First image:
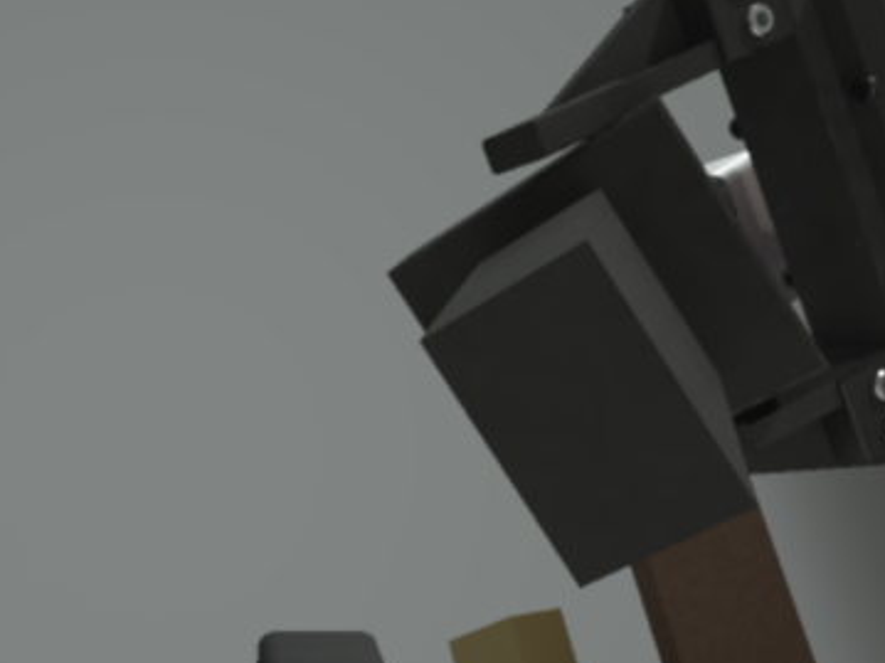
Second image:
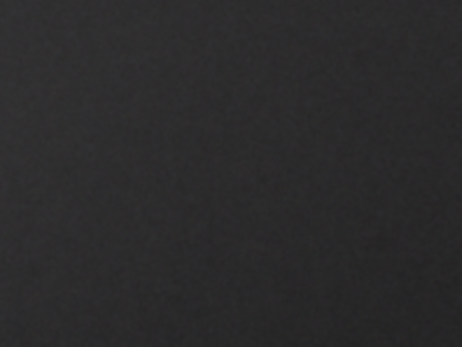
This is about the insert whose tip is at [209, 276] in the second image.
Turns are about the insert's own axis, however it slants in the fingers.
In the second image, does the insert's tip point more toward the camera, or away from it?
Away
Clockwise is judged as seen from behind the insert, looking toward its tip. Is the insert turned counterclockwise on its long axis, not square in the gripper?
No
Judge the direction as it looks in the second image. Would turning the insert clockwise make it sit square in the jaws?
No
